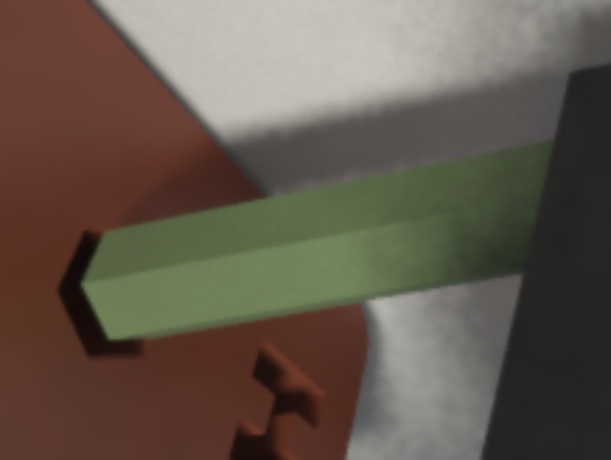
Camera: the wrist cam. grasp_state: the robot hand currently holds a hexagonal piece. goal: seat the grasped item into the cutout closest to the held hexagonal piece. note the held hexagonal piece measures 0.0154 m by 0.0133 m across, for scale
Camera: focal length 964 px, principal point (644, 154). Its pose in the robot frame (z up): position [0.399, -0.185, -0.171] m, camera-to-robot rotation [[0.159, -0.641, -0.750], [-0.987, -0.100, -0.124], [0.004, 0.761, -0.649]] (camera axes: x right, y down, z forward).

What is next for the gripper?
It's lined up and straight, so guide it straight in.
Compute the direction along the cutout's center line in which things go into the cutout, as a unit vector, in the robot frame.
[-0.40, 0.92, 0.00]
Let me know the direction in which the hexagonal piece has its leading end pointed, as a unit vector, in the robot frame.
[-0.44, 0.90, 0.00]
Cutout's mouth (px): (117, 292)
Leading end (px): (130, 285)
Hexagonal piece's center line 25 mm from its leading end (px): (304, 252)
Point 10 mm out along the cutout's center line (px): (186, 281)
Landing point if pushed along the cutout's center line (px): (116, 287)
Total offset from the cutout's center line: 0.6 mm
